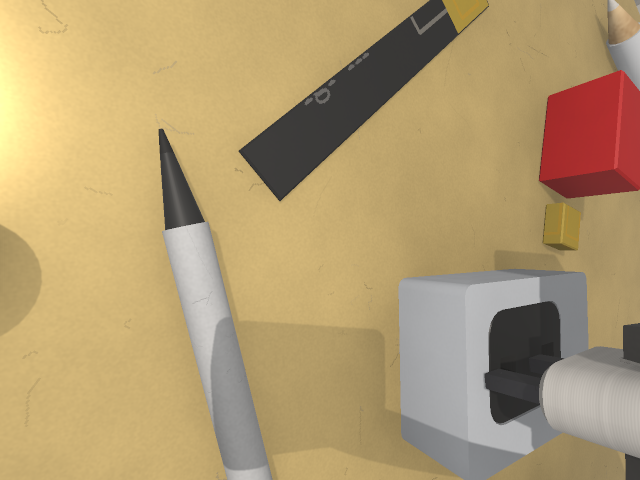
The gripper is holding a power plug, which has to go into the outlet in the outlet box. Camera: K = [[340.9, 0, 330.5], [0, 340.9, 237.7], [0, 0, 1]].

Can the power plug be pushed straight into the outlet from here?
No. Swing the power plug's tail end 5° down in the image, pivoting on its tip. Move the power plug 4 mm up in the image and 8 mm farther from the camera. Then push it straight in.
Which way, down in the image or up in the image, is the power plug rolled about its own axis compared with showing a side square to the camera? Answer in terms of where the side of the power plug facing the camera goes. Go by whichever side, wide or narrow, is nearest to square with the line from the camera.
Down
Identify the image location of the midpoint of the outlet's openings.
(529, 358)
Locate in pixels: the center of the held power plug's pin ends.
(513, 369)
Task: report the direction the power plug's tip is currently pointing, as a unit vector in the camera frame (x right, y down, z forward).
[-0.53, 0.11, 0.84]
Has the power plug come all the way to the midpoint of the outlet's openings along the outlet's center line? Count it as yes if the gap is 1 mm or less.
Yes
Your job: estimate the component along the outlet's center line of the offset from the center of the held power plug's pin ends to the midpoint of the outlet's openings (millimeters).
0 mm
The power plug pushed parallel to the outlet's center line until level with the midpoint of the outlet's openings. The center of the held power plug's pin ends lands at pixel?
(512, 369)
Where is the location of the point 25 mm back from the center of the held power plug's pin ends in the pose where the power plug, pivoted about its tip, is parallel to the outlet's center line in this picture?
(621, 403)
